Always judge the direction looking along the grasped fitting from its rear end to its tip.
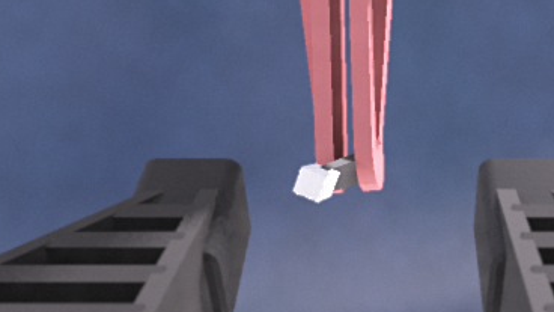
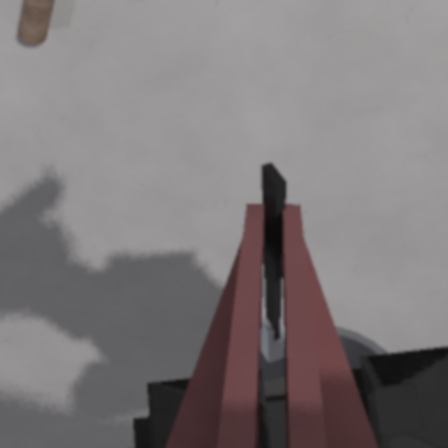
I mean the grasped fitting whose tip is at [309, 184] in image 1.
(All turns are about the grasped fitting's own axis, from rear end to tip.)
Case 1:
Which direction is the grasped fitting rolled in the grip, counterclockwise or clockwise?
counterclockwise
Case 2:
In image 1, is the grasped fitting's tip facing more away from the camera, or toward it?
toward
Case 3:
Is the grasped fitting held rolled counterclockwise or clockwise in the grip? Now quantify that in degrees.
counterclockwise, 26°
